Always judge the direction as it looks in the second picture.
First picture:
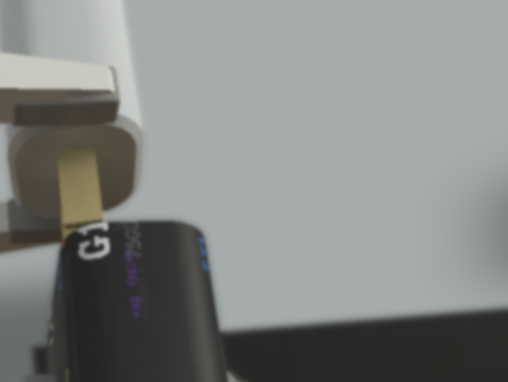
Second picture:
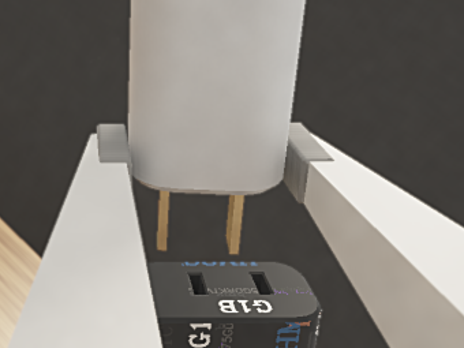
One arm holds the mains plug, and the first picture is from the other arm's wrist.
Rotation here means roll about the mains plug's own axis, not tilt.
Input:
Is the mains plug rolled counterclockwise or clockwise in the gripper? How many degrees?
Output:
7 degrees clockwise

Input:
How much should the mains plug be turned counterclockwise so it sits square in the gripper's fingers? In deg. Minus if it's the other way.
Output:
+7

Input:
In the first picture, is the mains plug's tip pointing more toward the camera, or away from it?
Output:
toward
